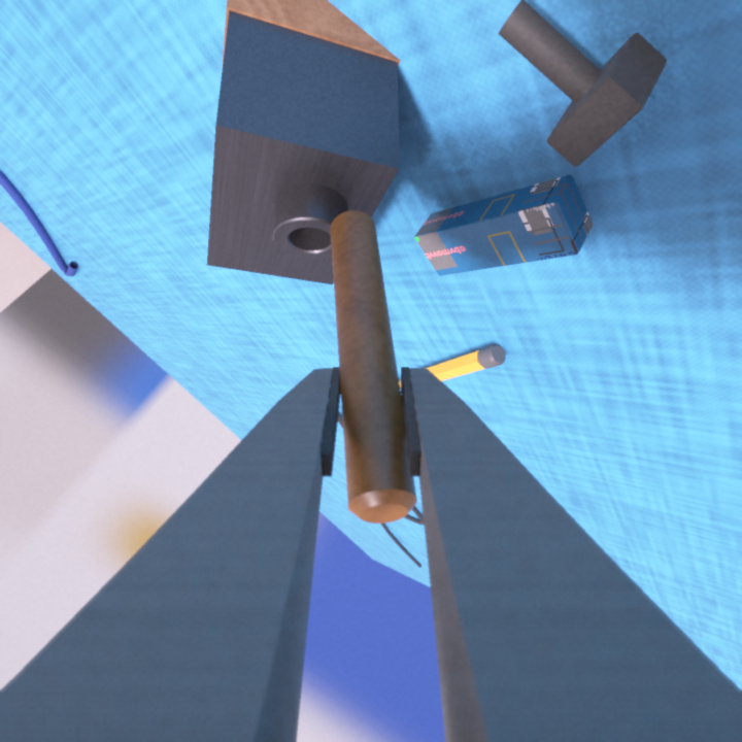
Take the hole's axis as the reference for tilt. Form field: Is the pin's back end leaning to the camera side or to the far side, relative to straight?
The back end leans 20° to the camera side.

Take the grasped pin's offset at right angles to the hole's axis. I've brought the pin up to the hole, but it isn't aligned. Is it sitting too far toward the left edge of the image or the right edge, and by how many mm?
The right edge, 10.5 mm

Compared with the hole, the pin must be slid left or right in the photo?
Left

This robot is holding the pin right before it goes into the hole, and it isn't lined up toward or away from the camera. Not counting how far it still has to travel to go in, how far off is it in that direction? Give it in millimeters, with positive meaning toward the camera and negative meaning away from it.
+9.9 mm

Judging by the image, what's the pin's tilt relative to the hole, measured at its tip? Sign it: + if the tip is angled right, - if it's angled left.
-3°

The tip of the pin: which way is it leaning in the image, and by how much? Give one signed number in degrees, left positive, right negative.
3°
